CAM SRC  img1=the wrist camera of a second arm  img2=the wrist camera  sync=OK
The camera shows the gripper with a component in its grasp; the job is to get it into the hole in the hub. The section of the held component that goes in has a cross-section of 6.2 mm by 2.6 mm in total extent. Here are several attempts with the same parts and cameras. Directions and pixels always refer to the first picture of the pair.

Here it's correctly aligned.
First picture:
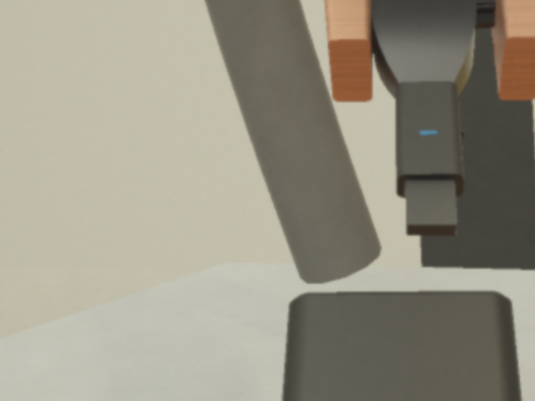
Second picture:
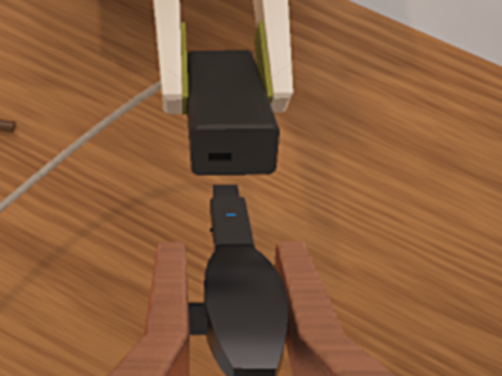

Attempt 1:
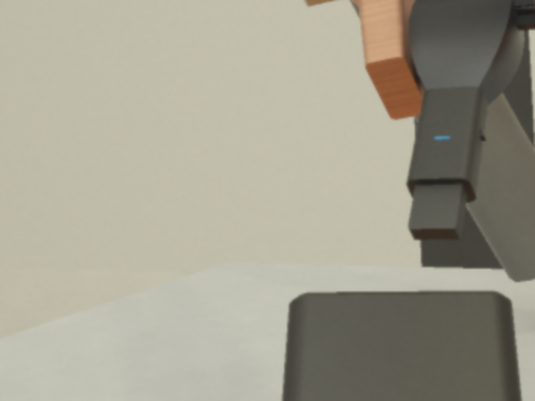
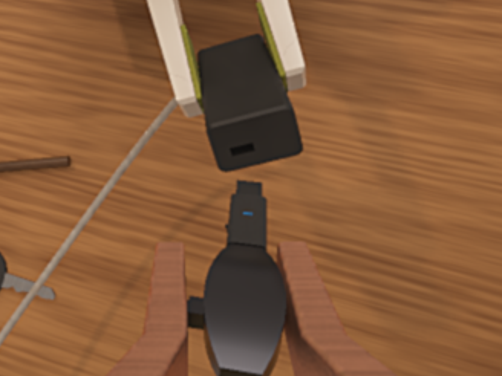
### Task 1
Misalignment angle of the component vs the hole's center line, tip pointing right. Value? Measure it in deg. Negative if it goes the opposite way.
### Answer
-10
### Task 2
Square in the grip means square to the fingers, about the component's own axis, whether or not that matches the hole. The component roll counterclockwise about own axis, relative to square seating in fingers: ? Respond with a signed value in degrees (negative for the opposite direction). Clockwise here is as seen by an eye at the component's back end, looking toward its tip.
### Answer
0
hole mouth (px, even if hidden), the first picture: [435, 330]
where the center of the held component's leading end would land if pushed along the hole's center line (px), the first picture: [438, 335]

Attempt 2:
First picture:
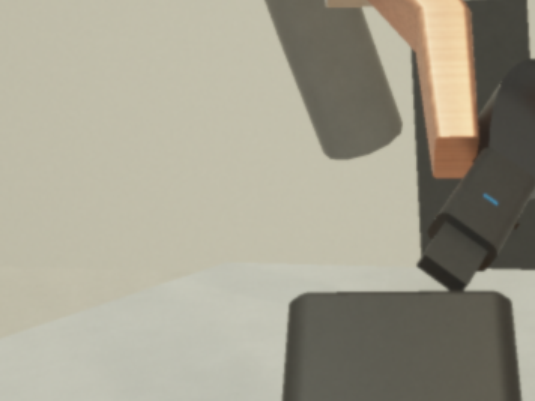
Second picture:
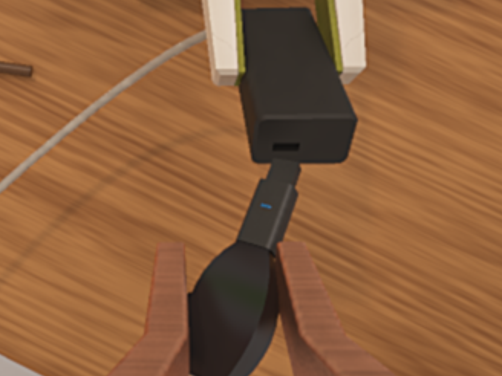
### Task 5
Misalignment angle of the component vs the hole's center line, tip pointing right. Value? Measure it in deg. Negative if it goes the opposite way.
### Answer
-25
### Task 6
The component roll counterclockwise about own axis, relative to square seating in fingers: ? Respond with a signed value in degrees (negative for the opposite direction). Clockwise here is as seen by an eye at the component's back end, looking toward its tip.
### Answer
27
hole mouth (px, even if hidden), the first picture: [435, 330]
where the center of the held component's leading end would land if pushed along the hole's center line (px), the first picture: [443, 325]

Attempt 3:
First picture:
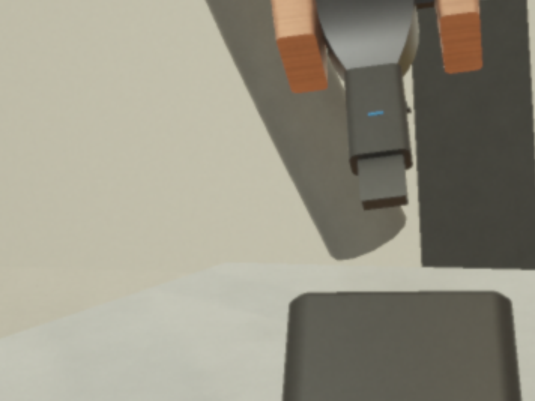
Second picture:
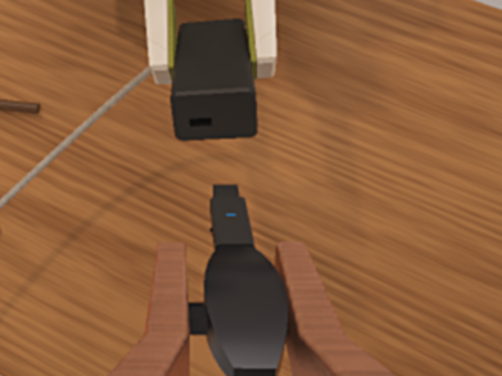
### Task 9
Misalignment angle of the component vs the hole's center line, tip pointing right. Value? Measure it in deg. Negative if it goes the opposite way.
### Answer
4
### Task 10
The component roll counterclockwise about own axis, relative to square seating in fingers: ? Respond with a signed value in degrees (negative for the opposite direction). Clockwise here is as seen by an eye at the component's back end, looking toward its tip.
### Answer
0
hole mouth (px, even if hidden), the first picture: [435, 330]
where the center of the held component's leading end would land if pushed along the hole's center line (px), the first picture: [385, 354]
